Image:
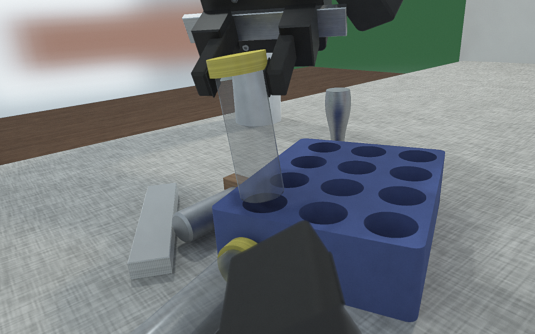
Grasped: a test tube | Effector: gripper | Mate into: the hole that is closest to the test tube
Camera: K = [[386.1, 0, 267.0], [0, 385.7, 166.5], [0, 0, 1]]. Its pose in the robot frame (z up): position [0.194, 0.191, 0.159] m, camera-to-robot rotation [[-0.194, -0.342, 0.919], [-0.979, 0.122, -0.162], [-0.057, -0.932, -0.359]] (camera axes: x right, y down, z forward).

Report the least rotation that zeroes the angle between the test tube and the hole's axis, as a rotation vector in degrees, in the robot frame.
[6, -3, 0]
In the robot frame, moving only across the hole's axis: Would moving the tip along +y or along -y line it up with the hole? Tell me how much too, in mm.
-y, 1.4 mm
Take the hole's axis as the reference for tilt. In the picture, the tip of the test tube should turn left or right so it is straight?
left
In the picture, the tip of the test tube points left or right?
right
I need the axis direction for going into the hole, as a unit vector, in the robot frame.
[0.00, 0.00, -1.00]
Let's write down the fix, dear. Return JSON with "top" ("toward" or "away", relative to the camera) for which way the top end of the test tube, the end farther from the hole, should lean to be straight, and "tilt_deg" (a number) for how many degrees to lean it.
{"top": "toward", "tilt_deg": 2}
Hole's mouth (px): [264, 202]
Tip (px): [262, 194]
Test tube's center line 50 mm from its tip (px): [248, 118]
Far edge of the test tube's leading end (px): [262, 186]
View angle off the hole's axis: 64 degrees
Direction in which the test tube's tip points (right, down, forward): [0.17, 0.93, 0.32]
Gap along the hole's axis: 6.6 mm
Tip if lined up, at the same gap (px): [264, 193]
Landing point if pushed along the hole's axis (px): [263, 203]
